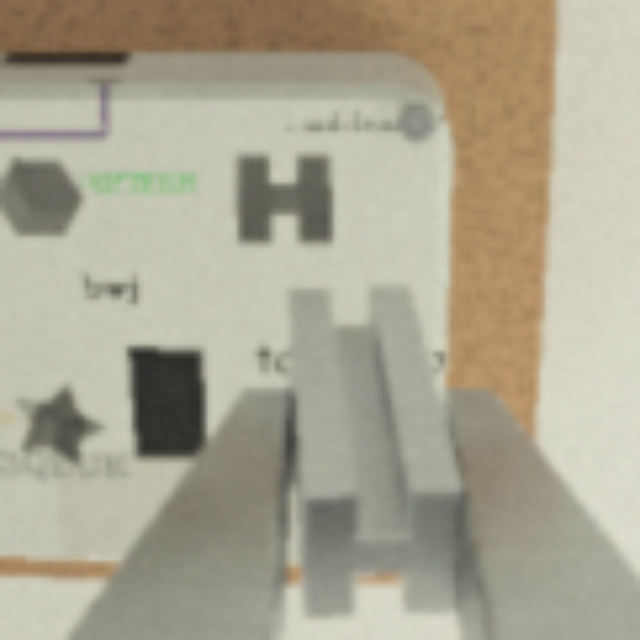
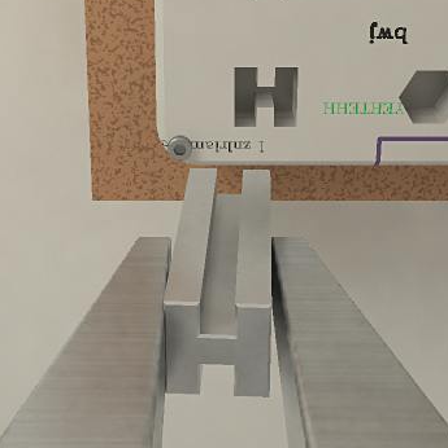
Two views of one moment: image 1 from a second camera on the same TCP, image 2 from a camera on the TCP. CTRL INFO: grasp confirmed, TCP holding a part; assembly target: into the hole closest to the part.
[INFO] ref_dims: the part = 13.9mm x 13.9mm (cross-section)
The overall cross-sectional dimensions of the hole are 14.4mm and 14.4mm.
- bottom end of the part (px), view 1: (348, 340)
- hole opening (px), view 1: (283, 199)
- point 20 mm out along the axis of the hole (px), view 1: (278, 248)
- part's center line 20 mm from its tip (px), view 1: (361, 425)
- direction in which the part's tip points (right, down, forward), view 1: [-0.06, -0.30, 0.95]
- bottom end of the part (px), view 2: (229, 204)
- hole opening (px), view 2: (265, 97)
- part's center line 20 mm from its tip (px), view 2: (224, 260)
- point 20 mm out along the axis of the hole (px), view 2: (271, 128)
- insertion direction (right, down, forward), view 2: [0.00, -0.29, 0.96]
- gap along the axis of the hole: 53 mm
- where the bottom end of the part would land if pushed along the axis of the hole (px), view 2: (223, 104)
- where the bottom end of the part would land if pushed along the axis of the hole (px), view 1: (347, 188)

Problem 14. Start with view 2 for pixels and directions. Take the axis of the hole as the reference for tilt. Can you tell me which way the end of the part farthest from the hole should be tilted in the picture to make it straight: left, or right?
Right

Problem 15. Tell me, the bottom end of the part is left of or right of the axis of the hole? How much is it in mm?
left, 10 mm

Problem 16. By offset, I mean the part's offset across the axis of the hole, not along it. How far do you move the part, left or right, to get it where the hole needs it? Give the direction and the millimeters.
10 mm right

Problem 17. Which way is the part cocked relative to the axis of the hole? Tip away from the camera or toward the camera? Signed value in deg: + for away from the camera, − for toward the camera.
1

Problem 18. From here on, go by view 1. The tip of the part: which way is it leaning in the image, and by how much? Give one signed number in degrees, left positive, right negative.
4°

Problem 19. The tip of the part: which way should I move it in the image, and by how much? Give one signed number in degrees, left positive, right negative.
-4°
